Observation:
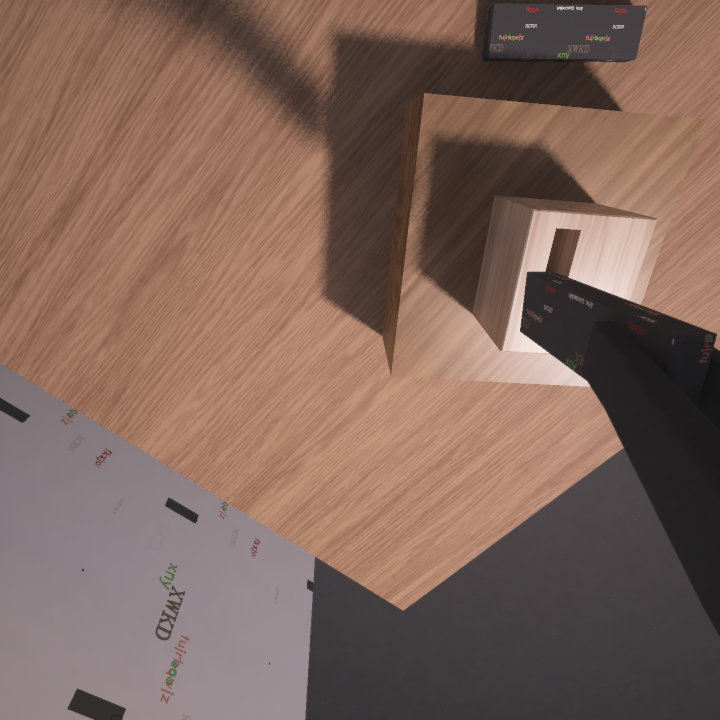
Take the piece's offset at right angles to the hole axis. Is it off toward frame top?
No
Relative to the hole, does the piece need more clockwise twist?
Yes.
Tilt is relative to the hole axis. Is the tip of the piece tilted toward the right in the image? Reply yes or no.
no
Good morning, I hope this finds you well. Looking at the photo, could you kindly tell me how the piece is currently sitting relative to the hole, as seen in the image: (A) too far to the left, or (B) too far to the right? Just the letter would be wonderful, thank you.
A
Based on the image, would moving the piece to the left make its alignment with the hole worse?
Yes
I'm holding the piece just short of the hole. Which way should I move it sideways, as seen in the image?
Right.
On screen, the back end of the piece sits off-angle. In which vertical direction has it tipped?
Up
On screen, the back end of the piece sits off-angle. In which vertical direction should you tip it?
Down
